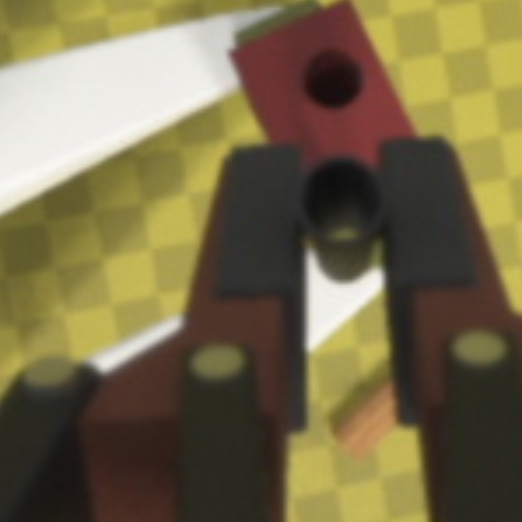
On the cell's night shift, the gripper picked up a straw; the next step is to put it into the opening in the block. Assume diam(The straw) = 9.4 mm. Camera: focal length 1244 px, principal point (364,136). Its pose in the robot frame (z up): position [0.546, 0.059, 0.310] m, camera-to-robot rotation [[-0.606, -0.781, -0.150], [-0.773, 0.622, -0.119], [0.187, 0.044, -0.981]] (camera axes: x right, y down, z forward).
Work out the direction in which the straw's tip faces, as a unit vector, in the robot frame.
[-0.28, 0.00, -0.96]

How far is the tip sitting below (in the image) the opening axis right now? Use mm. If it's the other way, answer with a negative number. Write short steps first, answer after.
Tip at (344,255), opening at (333,79)
Gap along the axis ≈ 0.1 mm
Pushed straight in, it lands at (344,255)
Its miss has a component of 176.1 px down in the image
Scale that way ≈ 6.05 px/mm
Offset = 176.1 / 6.05 = 29.1 mm
Answer: 29.1

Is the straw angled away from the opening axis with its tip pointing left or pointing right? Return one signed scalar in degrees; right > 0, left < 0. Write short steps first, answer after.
Tip at (344,255)
50 mm back along its center line: (342,222)
If it were straight, that would be at (342,222)
The difference has a component of 0.0 px left
At about 8.21 px/mm, that's 0.0 / 8.21 = 0.0 mm
Its rear end leans asin(0.0 / 50) = 0° that way
Answer: 0

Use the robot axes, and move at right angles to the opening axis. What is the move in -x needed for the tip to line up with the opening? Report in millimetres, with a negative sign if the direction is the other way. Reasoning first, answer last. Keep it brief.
Move right ≈ -1.9 mm, along [-0.61, -0.77, 0.18]
Move down in the image ≈ -29.1 mm, along [-0.74, 0.63, 0.21]
x: -1.9 × -0.61 + -29.1 × -0.74 = 22.7 mm
Answer: -22.7

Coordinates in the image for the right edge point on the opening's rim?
(363,79)

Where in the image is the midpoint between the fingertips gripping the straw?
(341,207)

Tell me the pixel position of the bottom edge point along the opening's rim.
(332,109)

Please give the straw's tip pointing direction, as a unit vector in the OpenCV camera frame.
[-0.01, 0.17, 0.98]

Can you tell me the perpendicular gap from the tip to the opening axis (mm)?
29.2 mm
